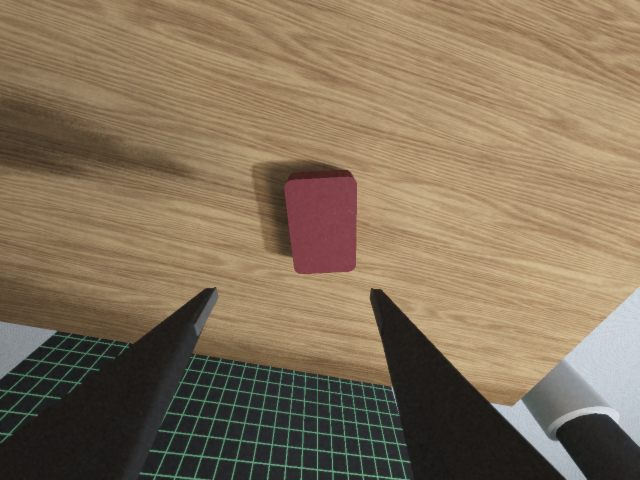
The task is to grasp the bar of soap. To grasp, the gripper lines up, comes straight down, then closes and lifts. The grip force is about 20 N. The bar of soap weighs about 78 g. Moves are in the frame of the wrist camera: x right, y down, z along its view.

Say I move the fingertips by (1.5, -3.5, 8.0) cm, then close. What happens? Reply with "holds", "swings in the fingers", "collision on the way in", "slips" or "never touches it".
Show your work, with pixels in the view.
Open fingertips: (276, 227) and (368, 228)
Their height above the table: 1.8 cm
Way in: clear.
The fingers overlap it by 0.6 cm from their tips.
Width at the pads: 5.2 cm
Once gripped, the pads press on it head-on.
Weight: about 78 g
Center of mass: (322, 224), 0.1 cm horizontally from the middle of where it's gripped
The pads can hold that.
Answer: holds

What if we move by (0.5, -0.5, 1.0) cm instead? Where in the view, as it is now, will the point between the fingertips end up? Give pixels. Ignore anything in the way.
(306, 278)

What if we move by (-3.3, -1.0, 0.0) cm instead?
(225, 270)

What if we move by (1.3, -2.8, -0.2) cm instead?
(321, 235)

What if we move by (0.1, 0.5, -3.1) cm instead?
(288, 324)

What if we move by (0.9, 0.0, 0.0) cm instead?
(313, 292)

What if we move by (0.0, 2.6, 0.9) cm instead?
(296, 339)

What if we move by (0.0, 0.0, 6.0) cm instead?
(302, 275)

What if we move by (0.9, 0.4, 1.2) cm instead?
(314, 294)
